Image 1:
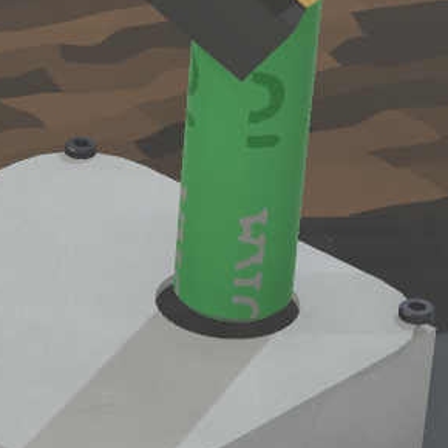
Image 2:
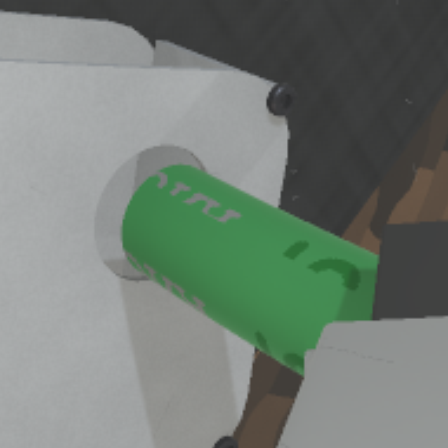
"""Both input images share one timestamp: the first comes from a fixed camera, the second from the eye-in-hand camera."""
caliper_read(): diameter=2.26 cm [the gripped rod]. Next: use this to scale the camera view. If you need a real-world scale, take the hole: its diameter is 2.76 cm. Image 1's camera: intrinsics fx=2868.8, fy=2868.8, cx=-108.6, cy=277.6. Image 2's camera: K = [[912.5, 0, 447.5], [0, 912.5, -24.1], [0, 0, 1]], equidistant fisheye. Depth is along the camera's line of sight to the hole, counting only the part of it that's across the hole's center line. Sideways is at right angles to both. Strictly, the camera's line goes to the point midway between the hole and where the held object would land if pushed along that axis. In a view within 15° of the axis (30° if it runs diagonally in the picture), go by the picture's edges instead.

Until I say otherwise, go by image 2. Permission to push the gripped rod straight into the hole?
Yes. It's lined up and straight, so push it straight in.
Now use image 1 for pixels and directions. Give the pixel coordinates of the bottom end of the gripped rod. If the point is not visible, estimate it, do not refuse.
(232, 297)
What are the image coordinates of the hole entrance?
(227, 301)
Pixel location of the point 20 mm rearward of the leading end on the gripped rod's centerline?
(240, 204)
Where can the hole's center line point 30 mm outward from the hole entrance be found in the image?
(238, 162)
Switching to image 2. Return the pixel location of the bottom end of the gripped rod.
(164, 217)
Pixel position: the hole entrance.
(155, 214)
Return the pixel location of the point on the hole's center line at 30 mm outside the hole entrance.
(260, 277)
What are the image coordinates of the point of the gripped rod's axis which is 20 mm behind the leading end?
(233, 257)
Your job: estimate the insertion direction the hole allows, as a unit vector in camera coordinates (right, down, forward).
[-0.79, -0.17, 0.59]
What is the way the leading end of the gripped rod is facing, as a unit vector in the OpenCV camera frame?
[-0.80, -0.17, 0.58]
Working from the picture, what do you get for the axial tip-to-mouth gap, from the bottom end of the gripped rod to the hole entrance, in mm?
1
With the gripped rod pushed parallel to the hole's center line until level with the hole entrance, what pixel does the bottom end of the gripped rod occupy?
(160, 214)
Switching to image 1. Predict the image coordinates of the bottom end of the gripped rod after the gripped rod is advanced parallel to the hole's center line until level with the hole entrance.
(231, 304)
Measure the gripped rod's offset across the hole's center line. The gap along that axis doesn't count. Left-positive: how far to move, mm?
1 mm
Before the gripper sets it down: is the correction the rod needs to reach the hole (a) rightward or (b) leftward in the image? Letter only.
b
